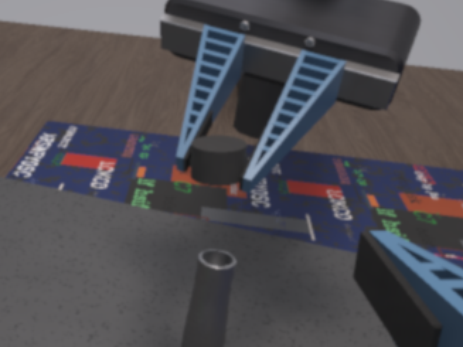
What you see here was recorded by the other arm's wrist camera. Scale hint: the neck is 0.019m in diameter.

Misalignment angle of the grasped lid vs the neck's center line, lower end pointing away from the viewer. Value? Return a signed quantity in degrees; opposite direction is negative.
-1
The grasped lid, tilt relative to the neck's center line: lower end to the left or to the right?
right
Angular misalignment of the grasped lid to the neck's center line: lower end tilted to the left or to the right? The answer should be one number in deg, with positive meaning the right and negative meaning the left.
+6
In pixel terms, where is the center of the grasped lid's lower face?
x=217, y=176
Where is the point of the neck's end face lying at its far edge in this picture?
x=218, y=249
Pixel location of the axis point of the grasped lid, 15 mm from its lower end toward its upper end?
x=218, y=145
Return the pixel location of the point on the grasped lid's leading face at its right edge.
x=244, y=177
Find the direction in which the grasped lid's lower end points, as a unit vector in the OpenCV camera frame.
[0.02, 0.90, 0.44]
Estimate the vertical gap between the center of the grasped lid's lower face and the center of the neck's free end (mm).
42 mm
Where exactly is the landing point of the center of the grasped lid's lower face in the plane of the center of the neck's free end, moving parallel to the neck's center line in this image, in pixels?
x=204, y=254
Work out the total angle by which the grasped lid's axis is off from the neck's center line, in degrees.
6 degrees
